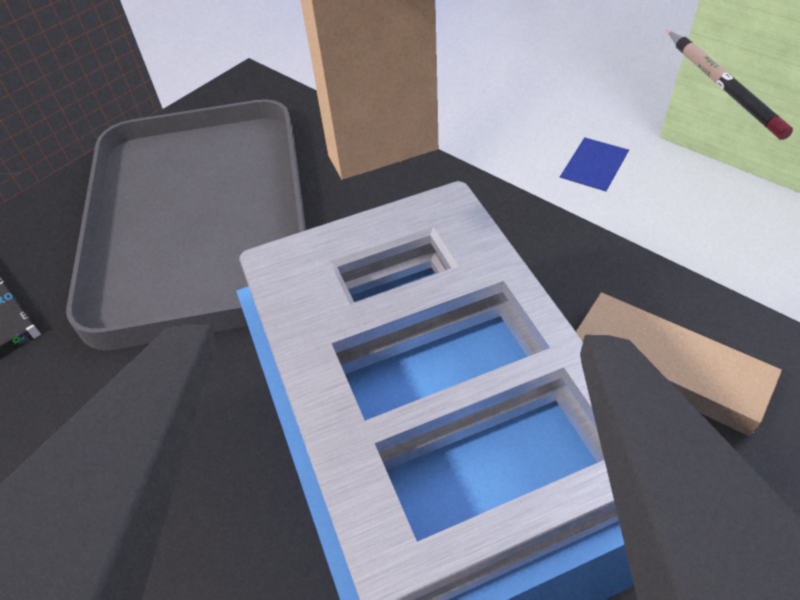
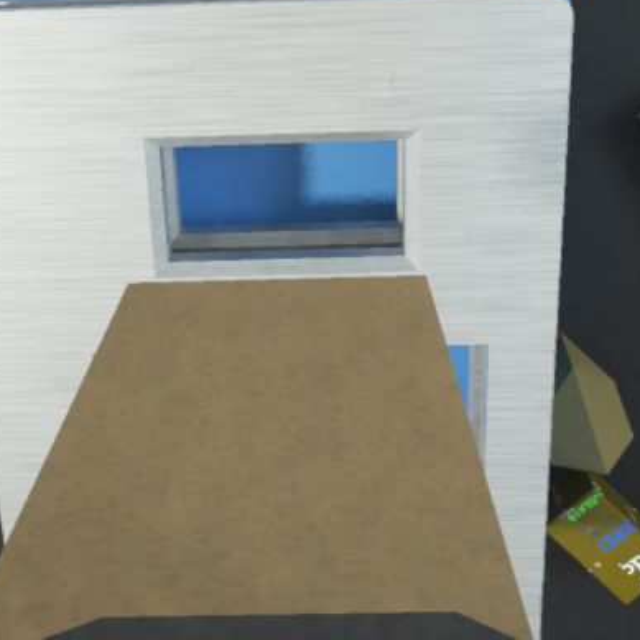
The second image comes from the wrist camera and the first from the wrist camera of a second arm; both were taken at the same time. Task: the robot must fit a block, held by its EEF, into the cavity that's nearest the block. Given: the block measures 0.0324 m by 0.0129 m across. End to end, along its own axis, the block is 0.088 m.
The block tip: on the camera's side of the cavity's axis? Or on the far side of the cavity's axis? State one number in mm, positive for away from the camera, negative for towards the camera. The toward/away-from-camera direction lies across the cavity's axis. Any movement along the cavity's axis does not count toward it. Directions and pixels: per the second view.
-0.9

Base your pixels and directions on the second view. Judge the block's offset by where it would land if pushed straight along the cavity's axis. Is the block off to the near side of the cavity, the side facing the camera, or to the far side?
near

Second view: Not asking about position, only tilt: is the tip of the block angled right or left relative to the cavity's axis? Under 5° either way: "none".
none

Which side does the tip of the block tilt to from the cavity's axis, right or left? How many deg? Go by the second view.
0°
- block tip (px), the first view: [383, 152]
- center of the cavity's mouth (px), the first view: [393, 263]
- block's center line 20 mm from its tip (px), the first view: [377, 97]
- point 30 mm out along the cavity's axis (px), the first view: [387, 204]
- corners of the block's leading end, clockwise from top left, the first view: [328, 156], [422, 127], [438, 149], [342, 180]
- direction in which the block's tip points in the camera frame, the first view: [0.06, 0.63, 0.77]
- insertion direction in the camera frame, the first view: [0.06, 0.63, 0.77]
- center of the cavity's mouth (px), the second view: [283, 205]
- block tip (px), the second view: [278, 332]
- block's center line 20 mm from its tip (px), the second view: [272, 420]
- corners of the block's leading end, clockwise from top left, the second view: [128, 282], [426, 274], [425, 381], [138, 388]
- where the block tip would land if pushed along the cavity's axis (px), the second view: [288, 200]
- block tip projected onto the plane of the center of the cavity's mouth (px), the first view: [394, 261]
